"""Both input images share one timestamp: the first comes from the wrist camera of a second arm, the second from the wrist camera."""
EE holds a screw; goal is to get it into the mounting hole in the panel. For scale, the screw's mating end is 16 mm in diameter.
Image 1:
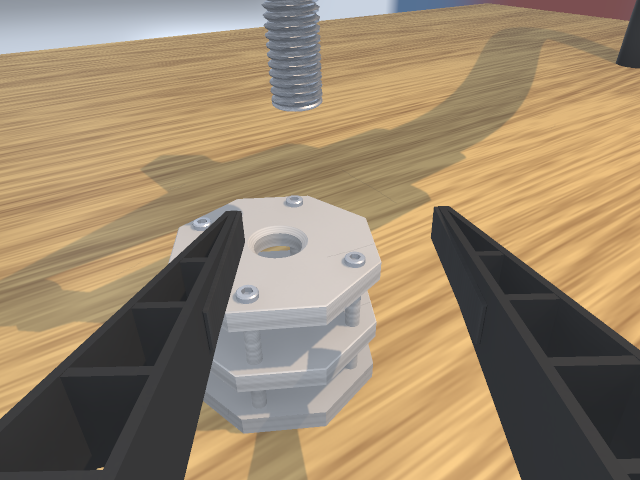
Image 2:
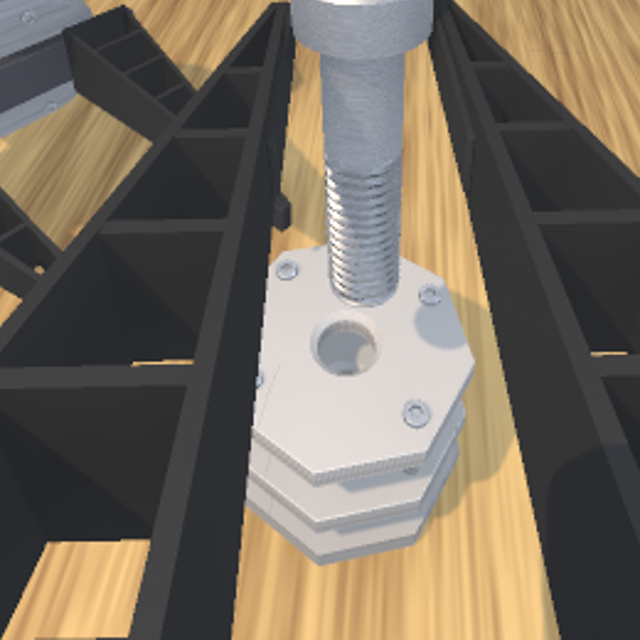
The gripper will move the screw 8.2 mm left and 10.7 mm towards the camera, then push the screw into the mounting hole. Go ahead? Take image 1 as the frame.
No. Tilt the screw's tail end 2° right and 3° away from the camera, pivoting on its lower end. Then make that move, and guide it straight in.
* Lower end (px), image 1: [297, 103]
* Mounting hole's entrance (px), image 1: [277, 240]
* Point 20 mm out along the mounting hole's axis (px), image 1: [274, 186]
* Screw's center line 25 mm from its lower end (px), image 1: [291, 13]
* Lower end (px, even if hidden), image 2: [364, 281]
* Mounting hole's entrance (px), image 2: [346, 341]
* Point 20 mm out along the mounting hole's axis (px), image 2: [346, 295]
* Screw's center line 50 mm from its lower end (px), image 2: [362, 95]
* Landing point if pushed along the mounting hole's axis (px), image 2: [361, 387]
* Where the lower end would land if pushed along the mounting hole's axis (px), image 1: [300, 223]
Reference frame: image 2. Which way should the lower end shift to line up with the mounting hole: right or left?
Left
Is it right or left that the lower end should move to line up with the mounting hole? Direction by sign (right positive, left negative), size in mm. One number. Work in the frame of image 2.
-4.3
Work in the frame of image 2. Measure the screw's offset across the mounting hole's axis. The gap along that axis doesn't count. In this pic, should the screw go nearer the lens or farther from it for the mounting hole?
Farther
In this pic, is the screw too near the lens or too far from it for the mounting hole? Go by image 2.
Too near
